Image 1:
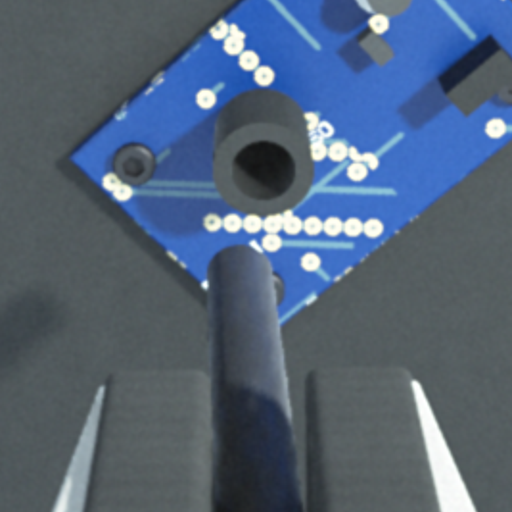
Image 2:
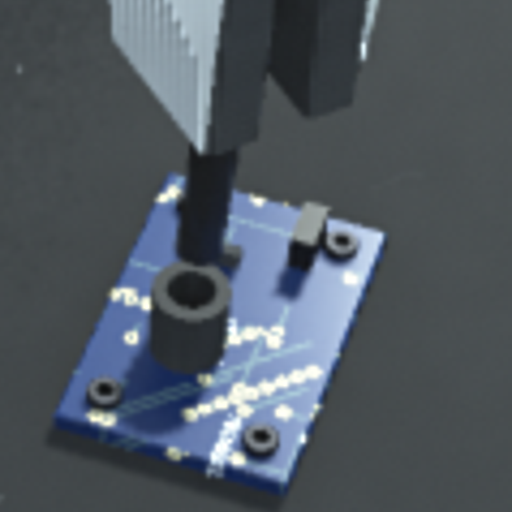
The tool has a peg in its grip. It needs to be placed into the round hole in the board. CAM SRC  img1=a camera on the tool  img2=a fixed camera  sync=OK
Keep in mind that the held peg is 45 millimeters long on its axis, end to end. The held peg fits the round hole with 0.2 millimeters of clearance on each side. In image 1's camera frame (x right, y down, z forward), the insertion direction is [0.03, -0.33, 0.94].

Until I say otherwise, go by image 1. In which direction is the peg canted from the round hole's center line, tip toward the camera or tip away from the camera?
Toward

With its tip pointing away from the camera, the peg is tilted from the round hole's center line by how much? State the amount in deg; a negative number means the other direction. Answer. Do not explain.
-2

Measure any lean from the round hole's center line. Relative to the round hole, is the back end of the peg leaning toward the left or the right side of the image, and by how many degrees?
Toward the right side, 2 degrees

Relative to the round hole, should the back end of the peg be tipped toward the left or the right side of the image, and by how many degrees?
Toward the left side, 2 degrees

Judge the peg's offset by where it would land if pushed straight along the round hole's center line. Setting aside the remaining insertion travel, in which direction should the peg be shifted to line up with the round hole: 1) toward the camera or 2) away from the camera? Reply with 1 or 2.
1

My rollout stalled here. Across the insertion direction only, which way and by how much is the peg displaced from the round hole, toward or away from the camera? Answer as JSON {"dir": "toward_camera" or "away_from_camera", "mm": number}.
{"dir": "away_from_camera", "mm": 5}

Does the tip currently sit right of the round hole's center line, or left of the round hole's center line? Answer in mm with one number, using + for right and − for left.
-3

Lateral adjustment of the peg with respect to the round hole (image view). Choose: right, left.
Right
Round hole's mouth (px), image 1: [263, 170]
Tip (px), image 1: [239, 273]
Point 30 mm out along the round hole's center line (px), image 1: [270, 308]
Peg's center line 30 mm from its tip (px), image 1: [255, 470]
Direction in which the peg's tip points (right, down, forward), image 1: [-0.01, -0.36, 0.93]
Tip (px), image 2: [198, 248]
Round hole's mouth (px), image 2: [191, 289]
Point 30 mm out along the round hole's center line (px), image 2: [205, 136]
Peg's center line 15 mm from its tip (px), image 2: [211, 171]
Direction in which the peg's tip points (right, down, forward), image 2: [-0.08, 0.73, 0.68]
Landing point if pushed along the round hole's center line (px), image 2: [192, 320]
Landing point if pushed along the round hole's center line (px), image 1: [239, 211]
